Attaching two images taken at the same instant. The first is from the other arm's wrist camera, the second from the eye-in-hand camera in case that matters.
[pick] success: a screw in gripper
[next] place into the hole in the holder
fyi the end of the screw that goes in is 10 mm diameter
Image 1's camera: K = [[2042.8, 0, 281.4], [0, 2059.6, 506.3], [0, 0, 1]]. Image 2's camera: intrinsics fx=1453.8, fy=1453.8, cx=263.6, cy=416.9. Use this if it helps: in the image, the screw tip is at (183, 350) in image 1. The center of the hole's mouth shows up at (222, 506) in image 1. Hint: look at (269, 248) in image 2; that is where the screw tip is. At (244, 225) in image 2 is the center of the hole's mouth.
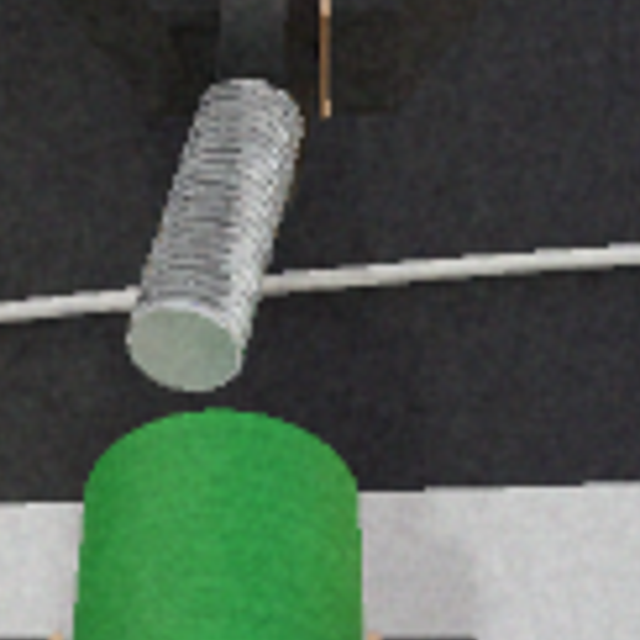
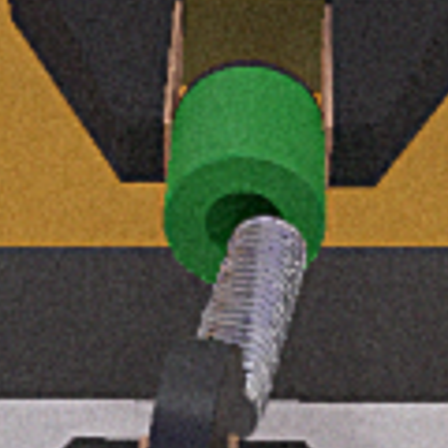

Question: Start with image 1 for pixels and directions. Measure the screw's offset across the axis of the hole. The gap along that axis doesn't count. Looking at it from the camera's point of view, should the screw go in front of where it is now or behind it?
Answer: behind
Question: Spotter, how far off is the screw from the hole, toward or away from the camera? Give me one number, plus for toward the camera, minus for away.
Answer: +5.0 mm
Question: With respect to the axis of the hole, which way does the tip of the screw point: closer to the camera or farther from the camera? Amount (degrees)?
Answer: 1° farther
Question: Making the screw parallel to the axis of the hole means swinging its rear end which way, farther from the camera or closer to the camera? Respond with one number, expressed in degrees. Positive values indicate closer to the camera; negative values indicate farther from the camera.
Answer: -1
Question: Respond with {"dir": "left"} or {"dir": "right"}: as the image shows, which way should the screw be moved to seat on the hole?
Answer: {"dir": "right"}
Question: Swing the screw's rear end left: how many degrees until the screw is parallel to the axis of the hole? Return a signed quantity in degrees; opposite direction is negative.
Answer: 10
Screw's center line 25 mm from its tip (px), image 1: (237, 162)
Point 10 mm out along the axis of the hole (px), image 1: (224, 417)
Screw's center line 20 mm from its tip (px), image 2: (238, 347)
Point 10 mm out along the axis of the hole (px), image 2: (242, 269)
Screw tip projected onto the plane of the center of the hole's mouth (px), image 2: (270, 193)
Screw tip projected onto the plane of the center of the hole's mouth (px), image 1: (177, 460)
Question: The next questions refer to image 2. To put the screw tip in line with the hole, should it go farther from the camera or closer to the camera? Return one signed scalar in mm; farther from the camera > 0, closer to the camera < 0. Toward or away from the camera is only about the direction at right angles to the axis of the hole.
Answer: 5.2
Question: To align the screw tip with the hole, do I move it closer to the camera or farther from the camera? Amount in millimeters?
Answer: 5.2 mm farther
